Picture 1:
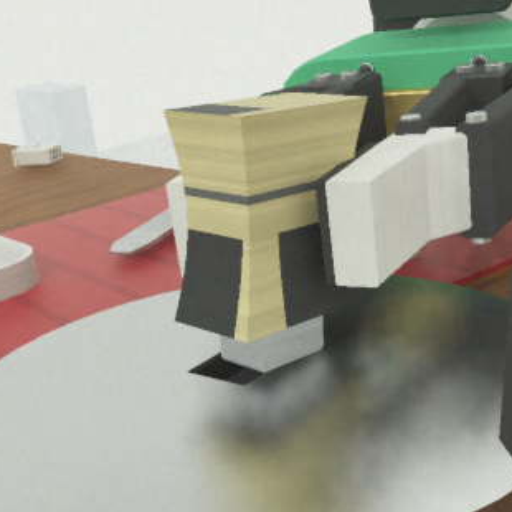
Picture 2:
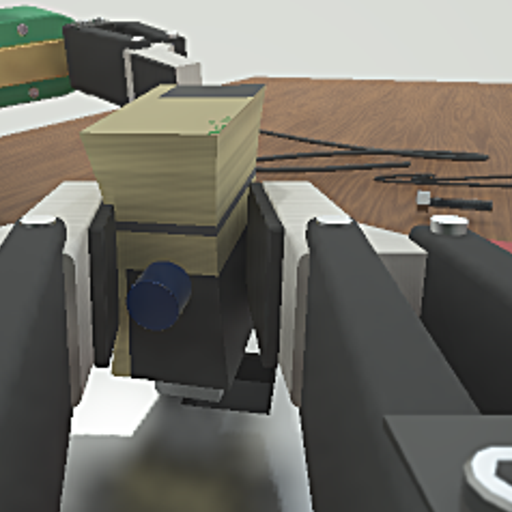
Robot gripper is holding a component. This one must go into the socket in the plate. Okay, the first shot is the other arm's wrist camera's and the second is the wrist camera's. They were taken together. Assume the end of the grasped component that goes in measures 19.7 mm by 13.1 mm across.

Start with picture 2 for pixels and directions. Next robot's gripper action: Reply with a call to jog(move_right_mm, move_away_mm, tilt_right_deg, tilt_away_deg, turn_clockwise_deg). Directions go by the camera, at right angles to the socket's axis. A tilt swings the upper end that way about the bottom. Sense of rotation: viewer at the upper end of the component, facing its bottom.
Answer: jog(6.7, 0.0, 3, 5, -5)

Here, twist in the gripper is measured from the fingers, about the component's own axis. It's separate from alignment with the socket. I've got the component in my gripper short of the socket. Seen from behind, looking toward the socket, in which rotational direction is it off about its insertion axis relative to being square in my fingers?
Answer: Clockwise

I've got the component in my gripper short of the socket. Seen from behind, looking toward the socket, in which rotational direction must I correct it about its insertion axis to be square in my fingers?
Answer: Counter-clockwise
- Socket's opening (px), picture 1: (248, 358)
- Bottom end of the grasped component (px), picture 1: (272, 354)
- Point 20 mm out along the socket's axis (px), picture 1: (236, 276)
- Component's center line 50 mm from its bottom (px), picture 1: (268, 129)
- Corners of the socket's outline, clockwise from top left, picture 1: (191, 371), (251, 335), (303, 345), (243, 383)
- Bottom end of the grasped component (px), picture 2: (201, 370)
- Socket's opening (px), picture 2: (233, 378)
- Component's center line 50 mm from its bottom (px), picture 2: (185, 135)
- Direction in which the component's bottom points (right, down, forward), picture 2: [0.06, 0.92, 0.39]
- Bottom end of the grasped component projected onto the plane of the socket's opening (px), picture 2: (201, 377)
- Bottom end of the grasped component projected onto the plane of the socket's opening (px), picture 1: (273, 361)

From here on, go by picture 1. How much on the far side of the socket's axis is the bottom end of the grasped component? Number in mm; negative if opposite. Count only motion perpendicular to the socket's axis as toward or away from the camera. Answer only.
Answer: -3.6

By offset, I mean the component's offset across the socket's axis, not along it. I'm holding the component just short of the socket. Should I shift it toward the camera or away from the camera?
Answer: I should shift it away from the camera.
